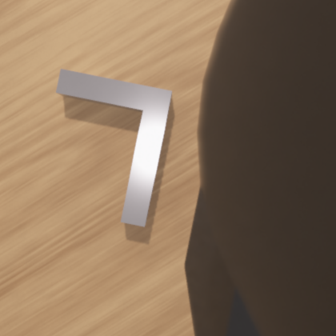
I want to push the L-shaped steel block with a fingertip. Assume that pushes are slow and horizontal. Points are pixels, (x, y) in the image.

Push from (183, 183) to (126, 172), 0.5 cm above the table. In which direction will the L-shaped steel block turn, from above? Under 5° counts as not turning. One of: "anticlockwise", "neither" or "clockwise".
clockwise
